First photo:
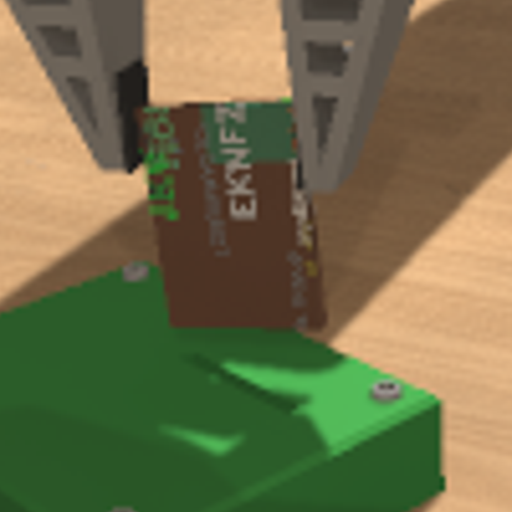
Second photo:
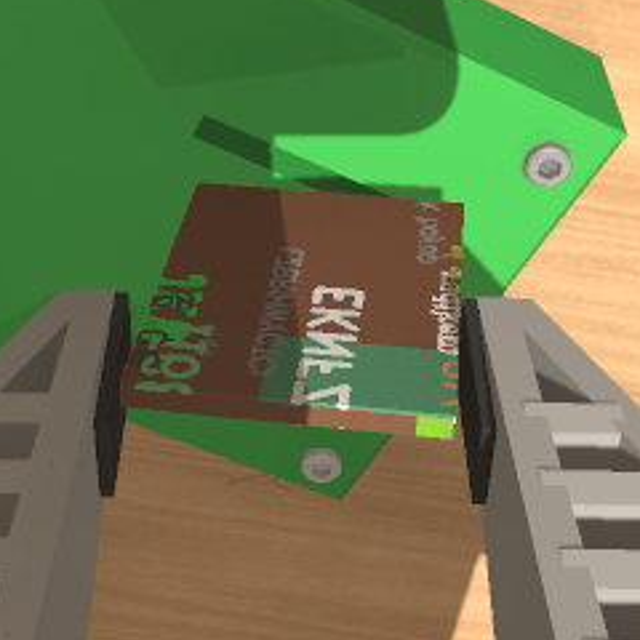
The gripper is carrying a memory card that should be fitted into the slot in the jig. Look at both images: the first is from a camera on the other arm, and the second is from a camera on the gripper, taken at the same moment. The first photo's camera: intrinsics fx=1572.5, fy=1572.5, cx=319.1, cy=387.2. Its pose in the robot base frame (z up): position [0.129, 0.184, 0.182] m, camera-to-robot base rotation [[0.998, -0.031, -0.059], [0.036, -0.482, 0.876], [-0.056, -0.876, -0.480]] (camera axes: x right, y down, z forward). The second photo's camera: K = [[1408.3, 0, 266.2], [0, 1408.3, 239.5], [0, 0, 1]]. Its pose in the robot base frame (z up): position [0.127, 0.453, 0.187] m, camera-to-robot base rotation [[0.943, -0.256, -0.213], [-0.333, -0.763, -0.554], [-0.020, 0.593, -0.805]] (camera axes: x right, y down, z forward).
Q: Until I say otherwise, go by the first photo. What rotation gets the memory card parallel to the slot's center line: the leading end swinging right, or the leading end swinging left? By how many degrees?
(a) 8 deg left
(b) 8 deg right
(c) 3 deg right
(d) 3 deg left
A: d
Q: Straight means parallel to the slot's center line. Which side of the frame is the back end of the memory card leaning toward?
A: Left
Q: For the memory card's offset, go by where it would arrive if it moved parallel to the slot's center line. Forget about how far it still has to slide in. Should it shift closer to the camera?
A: Yes
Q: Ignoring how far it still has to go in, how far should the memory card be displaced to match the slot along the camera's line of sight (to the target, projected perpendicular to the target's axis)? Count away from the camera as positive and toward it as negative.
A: -1.6 mm
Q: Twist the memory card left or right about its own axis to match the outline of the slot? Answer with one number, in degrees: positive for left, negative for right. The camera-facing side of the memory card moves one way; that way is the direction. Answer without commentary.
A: 26
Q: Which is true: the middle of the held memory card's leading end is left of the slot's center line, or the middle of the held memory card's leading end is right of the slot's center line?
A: right
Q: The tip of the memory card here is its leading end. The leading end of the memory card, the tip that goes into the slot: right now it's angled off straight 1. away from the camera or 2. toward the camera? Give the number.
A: 2
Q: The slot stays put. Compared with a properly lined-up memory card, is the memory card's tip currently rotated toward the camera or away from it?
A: The tip is rotated 9° toward the camera.
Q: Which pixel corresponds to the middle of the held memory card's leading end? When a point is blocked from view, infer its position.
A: x=248, y=326
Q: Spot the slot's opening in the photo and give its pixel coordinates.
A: x=237, y=381
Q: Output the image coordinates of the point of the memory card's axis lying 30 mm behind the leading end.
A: x=218, y=117
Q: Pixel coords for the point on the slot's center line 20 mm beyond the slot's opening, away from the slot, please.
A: x=225, y=253
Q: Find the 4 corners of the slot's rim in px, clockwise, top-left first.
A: x=178, y=357, x=192, y=351, x=300, y=406, x=285, y=413
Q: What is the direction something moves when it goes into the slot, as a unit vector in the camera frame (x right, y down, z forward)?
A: [0.06, 0.88, 0.48]
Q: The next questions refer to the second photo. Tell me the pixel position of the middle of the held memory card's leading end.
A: x=329, y=201
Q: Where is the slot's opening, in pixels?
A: x=313, y=176
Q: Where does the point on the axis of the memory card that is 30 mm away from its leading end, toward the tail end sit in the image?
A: x=287, y=396
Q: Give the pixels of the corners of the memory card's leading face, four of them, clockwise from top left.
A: x=198, y=181, x=464, y=202, x=462, y=222, x=198, y=201
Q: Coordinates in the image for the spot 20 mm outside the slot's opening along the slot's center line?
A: x=315, y=308
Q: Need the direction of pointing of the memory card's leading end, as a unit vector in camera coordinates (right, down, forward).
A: [0.14, -0.49, 0.86]
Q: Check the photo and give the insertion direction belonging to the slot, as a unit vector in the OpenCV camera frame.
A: [0.02, -0.59, 0.80]
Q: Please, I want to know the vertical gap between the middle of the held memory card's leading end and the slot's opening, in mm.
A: 7.7 mm
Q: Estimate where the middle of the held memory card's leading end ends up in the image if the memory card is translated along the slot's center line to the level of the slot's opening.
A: x=328, y=155
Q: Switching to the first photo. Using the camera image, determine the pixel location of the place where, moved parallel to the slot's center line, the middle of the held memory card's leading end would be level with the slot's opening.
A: x=252, y=374
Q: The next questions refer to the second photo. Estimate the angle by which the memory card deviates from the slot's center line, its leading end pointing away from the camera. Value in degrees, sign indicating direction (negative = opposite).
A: 7
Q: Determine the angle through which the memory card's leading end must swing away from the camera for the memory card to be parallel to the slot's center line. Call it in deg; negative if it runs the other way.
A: -7
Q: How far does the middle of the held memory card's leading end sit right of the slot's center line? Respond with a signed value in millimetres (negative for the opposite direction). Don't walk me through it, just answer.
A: 1.4
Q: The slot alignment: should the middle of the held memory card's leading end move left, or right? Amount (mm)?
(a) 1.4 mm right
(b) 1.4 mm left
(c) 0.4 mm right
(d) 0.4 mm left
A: b
